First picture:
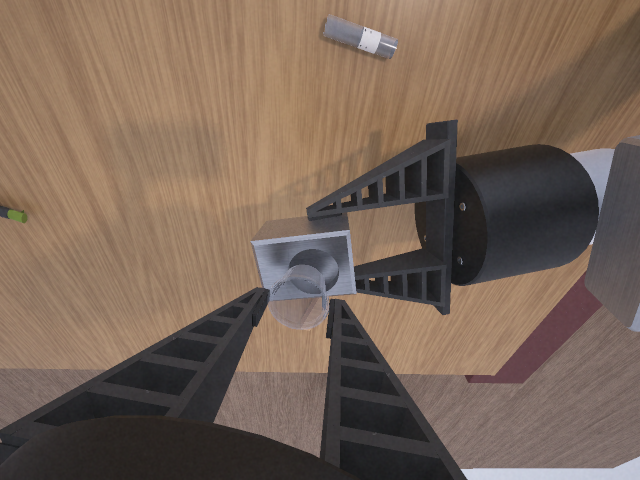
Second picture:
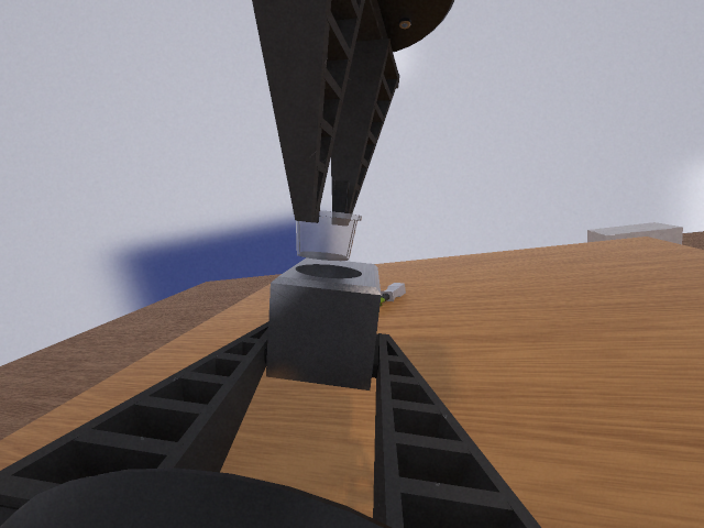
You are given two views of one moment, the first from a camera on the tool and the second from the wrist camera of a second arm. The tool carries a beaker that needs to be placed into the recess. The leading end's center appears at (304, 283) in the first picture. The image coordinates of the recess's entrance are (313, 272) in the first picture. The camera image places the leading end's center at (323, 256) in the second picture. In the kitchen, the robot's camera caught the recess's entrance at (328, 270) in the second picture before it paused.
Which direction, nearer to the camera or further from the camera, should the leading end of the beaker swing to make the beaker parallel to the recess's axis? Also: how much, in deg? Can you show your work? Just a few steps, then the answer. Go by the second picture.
If it were straight, the beaker would be seen about 81° from end-on
It's seen about 84° from end-on
Its rear end leans 84 - 81 = 3° further from the camera, so its leading end points nearer to the camera
Answer: further, 3°
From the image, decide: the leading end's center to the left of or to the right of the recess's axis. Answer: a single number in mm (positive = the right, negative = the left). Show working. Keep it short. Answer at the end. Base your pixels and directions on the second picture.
Leading end at (323, 256), recess at (328, 270)
Gap along the axis ≈ 4.7 mm
Pushed straight in, it lands at (322, 267)
Its miss has a component of 6.8 px to the left
Scale that way ≈ 2.36 px/mm
Offset = 6.8 / 2.36 = 2.9 mm
Answer: -2.9
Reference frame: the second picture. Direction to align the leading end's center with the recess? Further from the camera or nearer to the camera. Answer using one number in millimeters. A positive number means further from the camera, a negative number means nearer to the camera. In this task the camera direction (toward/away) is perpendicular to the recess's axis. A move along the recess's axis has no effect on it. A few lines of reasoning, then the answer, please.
The second picture: leading end at (323, 256), recess at (328, 270)
The first picture: leading end at (304, 283), recess at (313, 272)
Let g be the gap along the axis, d the offset away from the second picture's camera, and s the offset to the right in the second picture
s ≈ -2.9 mm
In the second picture it looks 5.7 mm out along the axis: 0.98 g + 0.2 d = 5.7
In the first picture it looks -4.0 mm across the axis (right is positive): -0.91 d - 0.41 s = -4.0
Solving: g = 4.7 mm, d = 5.7 mm
Answer: -5.7
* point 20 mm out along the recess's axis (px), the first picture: (310, 292)
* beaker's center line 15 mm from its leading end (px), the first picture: (299, 299)
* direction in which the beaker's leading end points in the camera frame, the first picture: [0.12, -0.37, 0.92]
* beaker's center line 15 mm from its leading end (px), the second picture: (326, 221)
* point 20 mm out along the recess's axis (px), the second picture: (332, 222)
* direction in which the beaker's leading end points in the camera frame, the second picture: [-0.10, 0.99, 0.13]
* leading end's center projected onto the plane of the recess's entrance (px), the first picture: (305, 279)
